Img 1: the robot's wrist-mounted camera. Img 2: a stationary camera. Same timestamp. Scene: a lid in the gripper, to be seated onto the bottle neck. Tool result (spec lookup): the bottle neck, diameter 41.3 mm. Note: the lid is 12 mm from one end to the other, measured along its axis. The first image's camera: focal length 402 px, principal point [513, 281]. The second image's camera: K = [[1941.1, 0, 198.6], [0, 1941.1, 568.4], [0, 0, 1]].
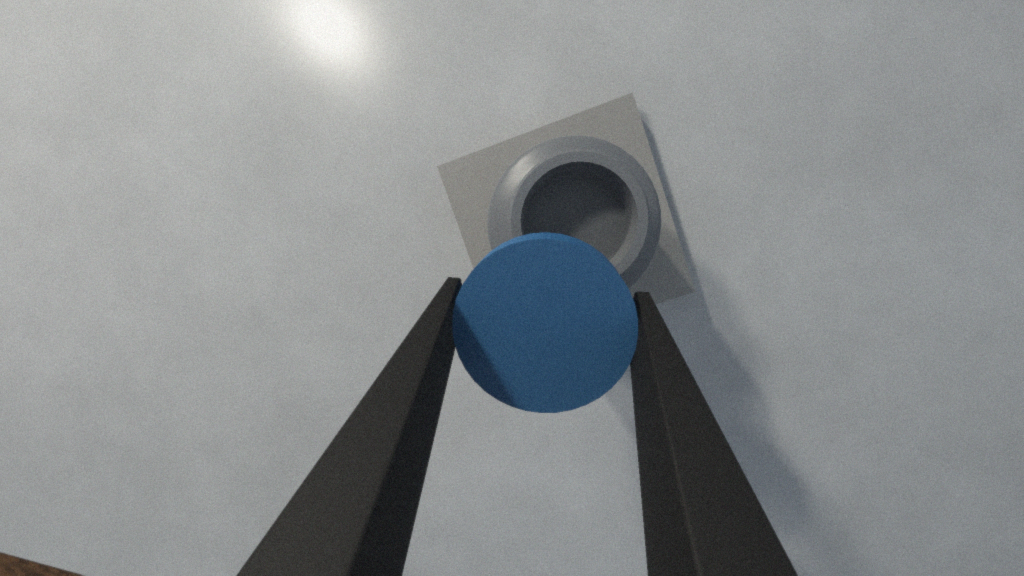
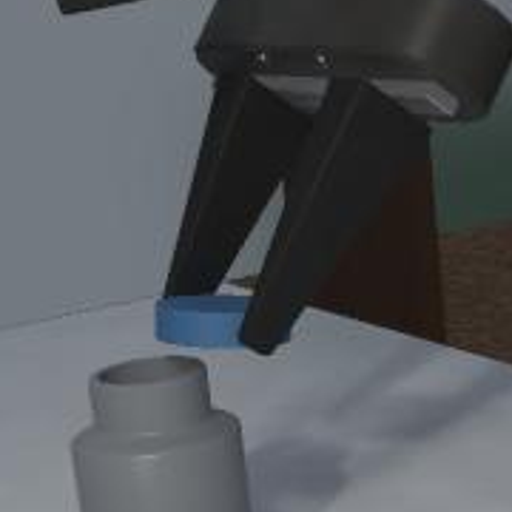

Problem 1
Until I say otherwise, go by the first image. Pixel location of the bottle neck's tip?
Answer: [578, 221]

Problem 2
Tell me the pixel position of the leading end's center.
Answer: [544, 315]

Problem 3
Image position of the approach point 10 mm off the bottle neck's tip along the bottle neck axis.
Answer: [582, 219]

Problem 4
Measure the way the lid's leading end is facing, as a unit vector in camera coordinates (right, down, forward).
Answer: [0.10, -0.25, 0.96]

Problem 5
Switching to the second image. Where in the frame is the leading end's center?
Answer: [223, 338]

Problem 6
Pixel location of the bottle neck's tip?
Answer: [146, 370]

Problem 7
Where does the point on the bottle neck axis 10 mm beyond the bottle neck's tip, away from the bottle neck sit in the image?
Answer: [142, 342]

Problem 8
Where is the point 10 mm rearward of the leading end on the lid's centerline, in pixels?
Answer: [223, 309]

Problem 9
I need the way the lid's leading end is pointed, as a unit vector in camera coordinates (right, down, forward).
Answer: [-0.01, 0.96, 0.26]

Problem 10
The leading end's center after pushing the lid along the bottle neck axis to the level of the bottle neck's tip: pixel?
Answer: [225, 355]

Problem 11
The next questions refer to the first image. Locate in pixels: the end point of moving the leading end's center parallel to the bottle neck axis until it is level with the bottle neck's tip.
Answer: [544, 311]

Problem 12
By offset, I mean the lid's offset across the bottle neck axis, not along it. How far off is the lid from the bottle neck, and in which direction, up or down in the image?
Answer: 26.8 mm down

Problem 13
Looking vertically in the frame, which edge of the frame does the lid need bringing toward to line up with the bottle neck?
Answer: The top edge

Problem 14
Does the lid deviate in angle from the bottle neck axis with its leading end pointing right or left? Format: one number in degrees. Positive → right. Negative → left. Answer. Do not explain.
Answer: +2

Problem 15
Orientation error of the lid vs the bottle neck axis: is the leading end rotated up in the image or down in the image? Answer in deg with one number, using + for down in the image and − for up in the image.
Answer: -9

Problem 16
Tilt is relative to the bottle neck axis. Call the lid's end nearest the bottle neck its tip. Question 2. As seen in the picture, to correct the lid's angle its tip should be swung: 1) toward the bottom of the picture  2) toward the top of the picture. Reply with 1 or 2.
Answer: 1

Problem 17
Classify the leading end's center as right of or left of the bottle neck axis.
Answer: Left

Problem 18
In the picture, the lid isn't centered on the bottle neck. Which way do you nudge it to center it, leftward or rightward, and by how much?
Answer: Rightward, 9.8 mm
